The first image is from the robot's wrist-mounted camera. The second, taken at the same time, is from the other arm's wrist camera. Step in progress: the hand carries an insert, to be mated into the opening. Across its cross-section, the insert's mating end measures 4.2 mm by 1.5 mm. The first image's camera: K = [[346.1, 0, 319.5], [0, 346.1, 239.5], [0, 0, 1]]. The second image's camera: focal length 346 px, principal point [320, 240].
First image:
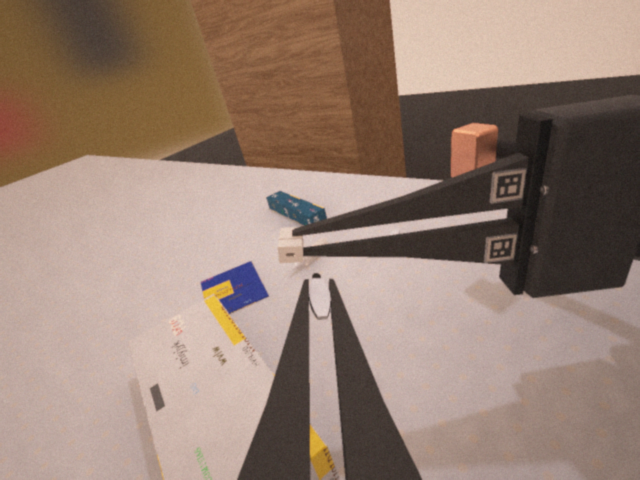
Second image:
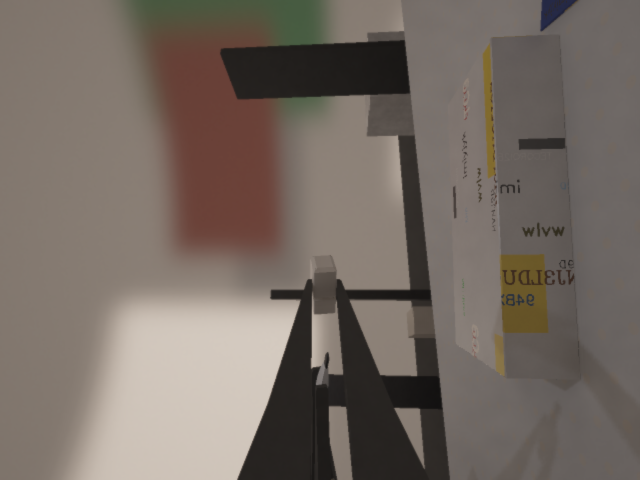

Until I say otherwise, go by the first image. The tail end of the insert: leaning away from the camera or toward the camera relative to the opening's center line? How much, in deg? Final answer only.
Toward, 8°

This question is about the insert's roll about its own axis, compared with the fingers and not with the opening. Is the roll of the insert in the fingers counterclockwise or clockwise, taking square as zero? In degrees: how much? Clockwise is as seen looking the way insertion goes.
Can't tell exactly from this view: probably between 13° clockwise and 17° counterclockwise. A closer look or another angle would help.

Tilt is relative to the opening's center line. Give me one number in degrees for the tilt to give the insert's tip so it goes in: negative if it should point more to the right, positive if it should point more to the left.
-2°

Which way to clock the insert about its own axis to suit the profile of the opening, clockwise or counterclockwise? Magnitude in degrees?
Hard to tell from this view: probably between 21° clockwise and 9° counterclockwise. I'd look again from closer, or from another side.
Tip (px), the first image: [316, 273]
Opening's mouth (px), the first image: [290, 254]
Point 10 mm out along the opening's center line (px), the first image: [289, 265]
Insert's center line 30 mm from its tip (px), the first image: [320, 306]
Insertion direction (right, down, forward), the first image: [-0.03, -0.48, 0.88]
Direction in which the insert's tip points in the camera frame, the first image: [-0.07, -0.36, 0.93]
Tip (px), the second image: [327, 353]
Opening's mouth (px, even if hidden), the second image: [322, 305]
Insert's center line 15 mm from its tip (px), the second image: [323, 377]
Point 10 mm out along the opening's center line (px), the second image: [322, 321]
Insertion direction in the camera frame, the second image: [0.01, -0.88, -0.47]
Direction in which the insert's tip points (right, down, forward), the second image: [0.13, -0.90, -0.41]
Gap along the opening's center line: 0.0176 m
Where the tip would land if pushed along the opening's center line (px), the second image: [328, 324]
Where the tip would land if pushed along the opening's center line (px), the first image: [315, 255]

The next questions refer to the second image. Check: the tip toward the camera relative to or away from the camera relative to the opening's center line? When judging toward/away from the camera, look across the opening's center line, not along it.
Toward
